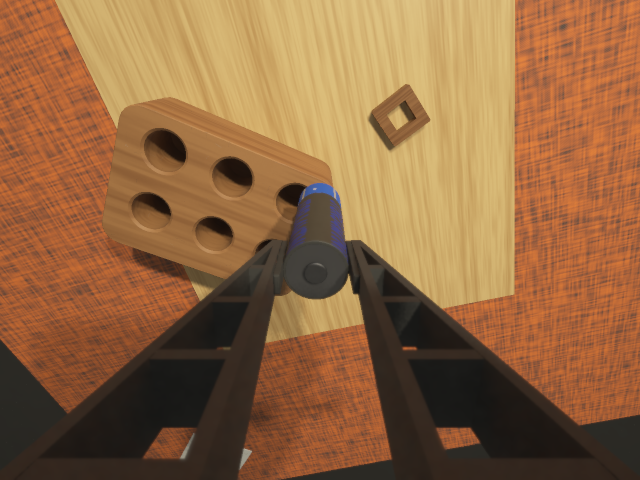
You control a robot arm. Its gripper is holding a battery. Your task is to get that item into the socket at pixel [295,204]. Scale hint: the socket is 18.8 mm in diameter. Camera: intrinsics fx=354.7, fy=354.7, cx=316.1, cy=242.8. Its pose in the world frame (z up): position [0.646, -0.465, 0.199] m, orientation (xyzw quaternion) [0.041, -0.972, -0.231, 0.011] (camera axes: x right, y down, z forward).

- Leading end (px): (319, 203)
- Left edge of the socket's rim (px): (275, 202)
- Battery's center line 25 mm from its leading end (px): (318, 222)
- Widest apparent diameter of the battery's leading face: 41 px
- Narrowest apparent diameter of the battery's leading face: 39 px
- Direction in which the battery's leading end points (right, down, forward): [0.03, -0.39, 0.92]

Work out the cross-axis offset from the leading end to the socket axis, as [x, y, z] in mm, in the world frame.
[11.2, 5.9, 0.0]

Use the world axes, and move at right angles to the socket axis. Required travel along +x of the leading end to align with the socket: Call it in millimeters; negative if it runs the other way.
11

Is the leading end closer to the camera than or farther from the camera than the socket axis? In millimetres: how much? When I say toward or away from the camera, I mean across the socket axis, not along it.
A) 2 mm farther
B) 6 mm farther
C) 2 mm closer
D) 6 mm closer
D

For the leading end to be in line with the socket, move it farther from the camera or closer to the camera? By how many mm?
6 mm farther

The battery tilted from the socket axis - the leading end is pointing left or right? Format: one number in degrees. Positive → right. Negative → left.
1.8

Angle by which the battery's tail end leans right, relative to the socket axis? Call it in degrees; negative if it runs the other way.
-1.8

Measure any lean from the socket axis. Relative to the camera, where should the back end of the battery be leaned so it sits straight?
Away from the camera

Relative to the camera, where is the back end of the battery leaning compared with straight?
Toward the camera
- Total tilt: 3.8°
